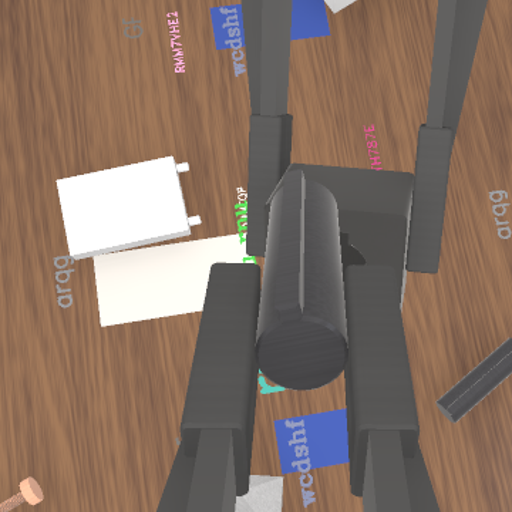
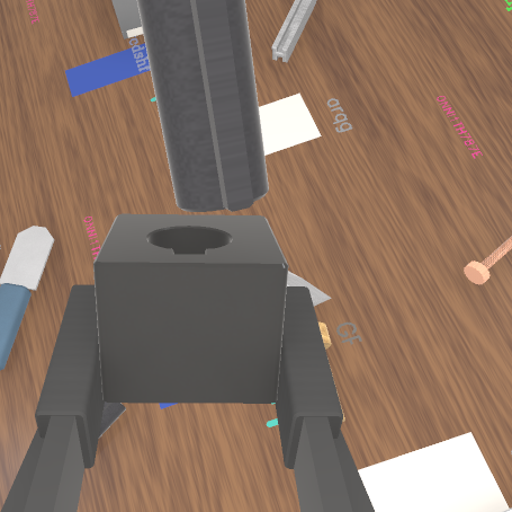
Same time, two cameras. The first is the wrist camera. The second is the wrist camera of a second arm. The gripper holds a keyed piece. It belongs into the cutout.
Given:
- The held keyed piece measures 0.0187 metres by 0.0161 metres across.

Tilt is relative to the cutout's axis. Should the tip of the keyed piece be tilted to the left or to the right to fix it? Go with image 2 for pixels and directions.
The tip should be tilted to the left.
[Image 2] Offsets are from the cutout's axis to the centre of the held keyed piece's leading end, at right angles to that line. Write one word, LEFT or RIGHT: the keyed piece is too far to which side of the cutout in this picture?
RIGHT
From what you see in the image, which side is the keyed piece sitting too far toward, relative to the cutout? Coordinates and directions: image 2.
The right
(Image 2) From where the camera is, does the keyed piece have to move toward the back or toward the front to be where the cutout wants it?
back
